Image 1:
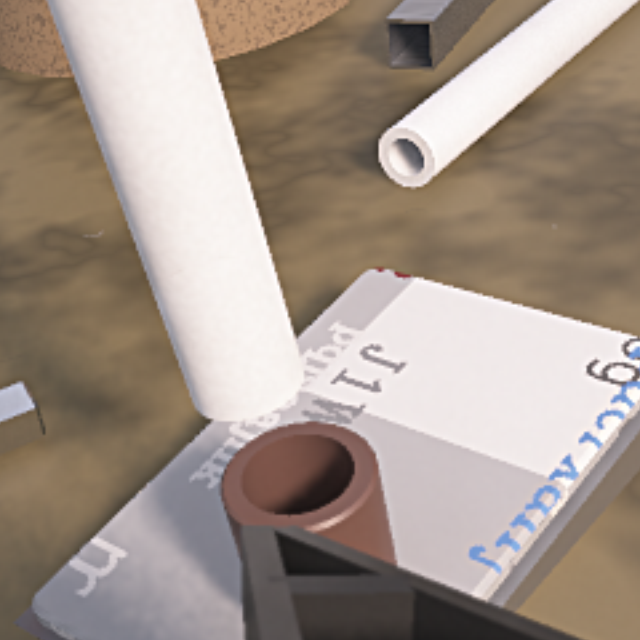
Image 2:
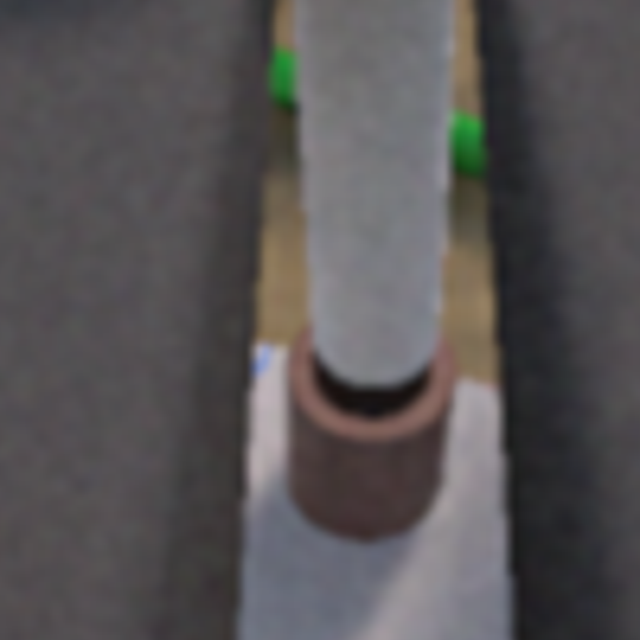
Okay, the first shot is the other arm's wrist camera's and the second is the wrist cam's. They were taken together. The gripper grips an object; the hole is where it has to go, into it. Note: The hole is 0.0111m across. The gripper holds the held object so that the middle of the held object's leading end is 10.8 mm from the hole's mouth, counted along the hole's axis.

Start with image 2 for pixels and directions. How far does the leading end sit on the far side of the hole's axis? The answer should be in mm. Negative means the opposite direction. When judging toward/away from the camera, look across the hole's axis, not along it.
-3.0
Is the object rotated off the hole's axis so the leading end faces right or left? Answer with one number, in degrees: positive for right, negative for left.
2
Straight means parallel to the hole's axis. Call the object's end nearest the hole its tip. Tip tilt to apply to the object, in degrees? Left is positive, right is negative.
+2°
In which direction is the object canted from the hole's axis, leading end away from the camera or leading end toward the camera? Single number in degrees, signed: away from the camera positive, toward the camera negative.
5
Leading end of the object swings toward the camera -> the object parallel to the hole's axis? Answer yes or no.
Yes
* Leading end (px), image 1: x=248, y=385
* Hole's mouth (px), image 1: x=297, y=473
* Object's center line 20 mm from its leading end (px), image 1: x=186, y=197
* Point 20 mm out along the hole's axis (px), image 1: x=256, y=310
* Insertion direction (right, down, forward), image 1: [0.25, 0.72, 0.65]
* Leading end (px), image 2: x=375, y=329
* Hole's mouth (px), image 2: x=371, y=369
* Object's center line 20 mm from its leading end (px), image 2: x=375, y=201
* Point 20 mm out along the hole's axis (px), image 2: x=379, y=236
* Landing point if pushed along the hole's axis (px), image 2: x=371, y=396
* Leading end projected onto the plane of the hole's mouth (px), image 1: x=270, y=467
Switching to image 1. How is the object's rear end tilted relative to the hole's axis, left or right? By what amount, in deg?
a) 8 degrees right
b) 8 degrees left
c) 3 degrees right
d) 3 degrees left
d
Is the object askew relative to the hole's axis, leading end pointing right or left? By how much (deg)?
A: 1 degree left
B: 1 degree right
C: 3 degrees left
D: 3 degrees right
D
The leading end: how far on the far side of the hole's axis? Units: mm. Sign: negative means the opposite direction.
1.8
